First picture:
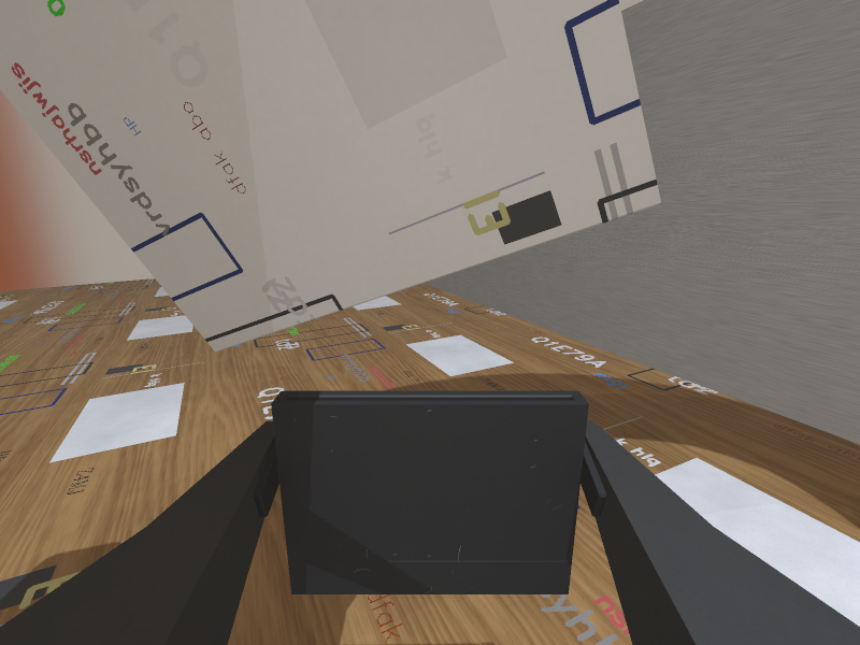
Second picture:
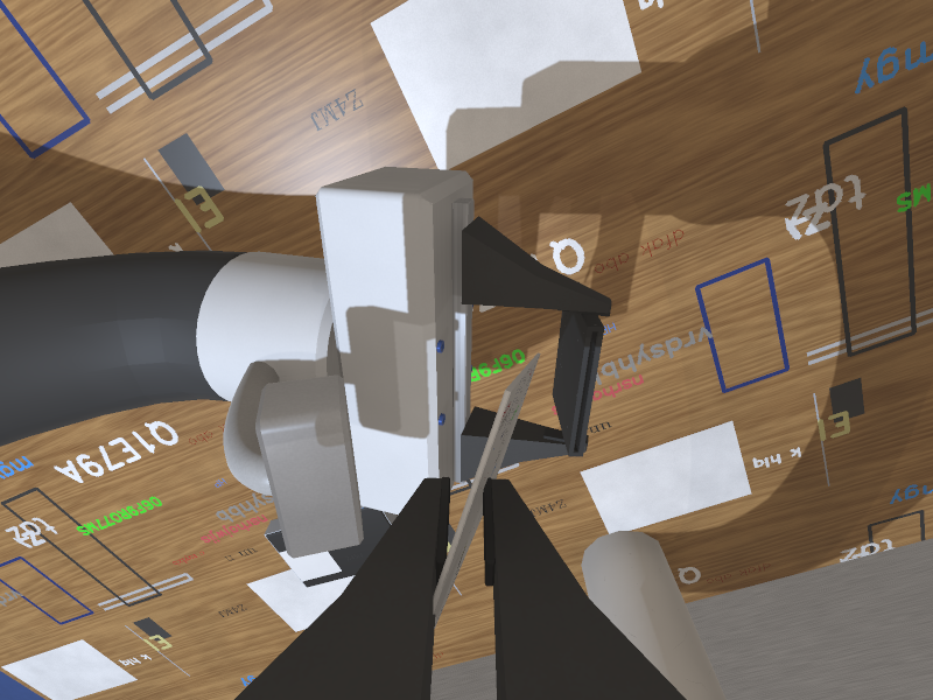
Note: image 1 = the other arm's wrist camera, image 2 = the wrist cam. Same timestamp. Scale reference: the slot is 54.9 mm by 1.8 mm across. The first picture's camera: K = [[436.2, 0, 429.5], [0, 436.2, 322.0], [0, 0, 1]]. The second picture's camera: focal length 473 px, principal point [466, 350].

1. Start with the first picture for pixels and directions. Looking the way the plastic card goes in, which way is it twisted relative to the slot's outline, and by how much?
Clockwise, 15°

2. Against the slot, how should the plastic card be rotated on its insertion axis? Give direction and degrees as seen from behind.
Anticlockwise 15°

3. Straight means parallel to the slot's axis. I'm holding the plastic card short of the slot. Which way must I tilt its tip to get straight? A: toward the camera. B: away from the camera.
A

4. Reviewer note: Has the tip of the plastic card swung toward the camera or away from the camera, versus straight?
The tip has swung 12° away from the camera.

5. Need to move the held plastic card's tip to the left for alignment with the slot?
No

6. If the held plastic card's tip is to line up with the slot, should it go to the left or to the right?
Right

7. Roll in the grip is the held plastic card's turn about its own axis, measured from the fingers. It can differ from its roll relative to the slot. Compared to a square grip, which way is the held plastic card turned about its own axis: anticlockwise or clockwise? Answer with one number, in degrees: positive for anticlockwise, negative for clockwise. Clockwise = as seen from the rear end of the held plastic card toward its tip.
-18

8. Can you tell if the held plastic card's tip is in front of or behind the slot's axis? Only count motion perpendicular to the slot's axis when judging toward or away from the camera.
In front

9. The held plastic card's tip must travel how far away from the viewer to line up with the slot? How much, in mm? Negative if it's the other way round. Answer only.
+29.8
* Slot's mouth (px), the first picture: [429, 397]
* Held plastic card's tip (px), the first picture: [390, 293]
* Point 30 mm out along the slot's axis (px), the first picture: [429, 238]
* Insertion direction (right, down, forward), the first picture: [0.00, 0.96, 0.27]
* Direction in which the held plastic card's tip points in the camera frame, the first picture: [0.42, 0.80, 0.43]
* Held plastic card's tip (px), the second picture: [511, 431]
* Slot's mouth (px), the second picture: [585, 396]
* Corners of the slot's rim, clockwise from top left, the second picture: [592, 333], [597, 333], [578, 451], [574, 451]
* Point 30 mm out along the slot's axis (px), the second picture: [604, 449]
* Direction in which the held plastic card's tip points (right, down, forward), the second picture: [0.20, -0.06, 0.98]
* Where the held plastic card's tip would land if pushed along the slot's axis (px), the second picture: [506, 386]
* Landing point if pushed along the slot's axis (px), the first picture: [395, 501]
